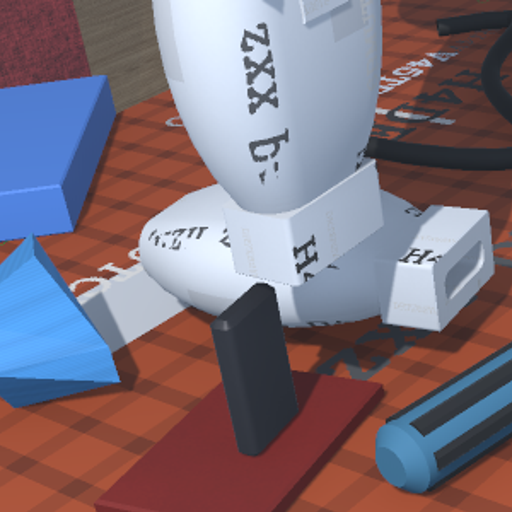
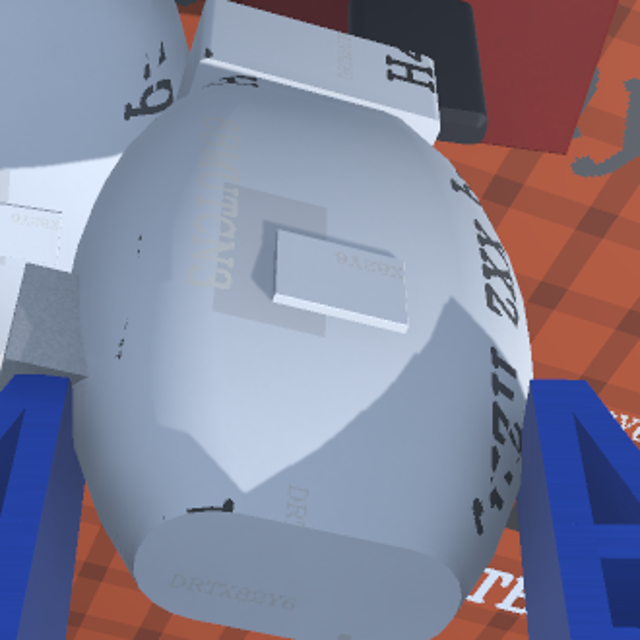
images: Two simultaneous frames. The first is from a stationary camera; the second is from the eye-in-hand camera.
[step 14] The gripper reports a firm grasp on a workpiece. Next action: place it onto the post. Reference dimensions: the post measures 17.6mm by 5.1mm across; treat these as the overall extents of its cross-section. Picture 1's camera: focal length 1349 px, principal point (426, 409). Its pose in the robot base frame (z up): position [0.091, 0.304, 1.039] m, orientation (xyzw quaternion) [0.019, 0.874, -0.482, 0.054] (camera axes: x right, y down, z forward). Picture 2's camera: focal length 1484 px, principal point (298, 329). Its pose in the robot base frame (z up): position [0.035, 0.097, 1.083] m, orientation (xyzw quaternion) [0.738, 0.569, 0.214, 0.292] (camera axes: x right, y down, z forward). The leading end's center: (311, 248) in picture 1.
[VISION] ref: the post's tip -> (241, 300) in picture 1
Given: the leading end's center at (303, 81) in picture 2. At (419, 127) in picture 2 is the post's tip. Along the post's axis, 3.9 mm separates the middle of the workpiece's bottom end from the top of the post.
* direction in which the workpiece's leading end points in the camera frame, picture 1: [0.11, 0.84, 0.54]
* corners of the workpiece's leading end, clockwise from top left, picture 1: (233, 273), (323, 212), (387, 224), (298, 288)
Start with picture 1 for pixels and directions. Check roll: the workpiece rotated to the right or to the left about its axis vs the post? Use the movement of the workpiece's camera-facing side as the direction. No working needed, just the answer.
left
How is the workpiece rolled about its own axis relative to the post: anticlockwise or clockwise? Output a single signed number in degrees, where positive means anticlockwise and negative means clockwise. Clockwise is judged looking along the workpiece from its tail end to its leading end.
-9
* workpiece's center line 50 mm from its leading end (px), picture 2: (300, 364)
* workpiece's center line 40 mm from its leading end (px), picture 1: (277, 43)
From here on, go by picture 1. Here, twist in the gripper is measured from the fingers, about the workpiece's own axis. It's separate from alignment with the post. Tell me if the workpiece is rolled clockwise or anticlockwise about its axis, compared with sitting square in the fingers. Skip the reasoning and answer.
clockwise
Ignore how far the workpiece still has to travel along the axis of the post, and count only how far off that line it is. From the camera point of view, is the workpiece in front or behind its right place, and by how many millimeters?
Behind, 9 mm
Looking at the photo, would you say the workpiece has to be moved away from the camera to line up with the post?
No
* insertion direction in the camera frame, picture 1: [0.11, 0.84, 0.53]
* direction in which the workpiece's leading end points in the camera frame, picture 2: [0.01, -0.67, 0.74]
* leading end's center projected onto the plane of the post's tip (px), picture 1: (314, 266)
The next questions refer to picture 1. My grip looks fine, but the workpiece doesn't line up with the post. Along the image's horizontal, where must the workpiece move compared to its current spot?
To the left of it.
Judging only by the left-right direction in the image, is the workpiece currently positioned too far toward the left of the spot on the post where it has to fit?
No
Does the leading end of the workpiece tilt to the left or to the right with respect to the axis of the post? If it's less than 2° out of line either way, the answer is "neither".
neither
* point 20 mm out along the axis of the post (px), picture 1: (221, 202)
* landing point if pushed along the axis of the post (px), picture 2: (304, 63)
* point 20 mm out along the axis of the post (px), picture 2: (426, 225)
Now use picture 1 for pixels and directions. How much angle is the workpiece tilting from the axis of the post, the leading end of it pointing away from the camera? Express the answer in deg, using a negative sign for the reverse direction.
1
